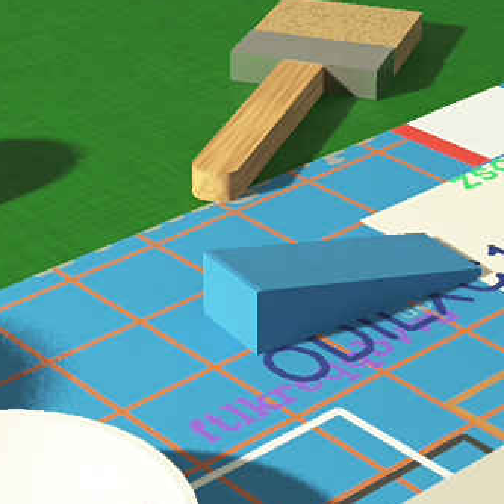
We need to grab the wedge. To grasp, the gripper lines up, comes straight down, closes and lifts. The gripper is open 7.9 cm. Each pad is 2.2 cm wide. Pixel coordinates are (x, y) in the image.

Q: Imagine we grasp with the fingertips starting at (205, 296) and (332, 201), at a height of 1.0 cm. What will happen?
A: A finger hits the wedge on the way in.
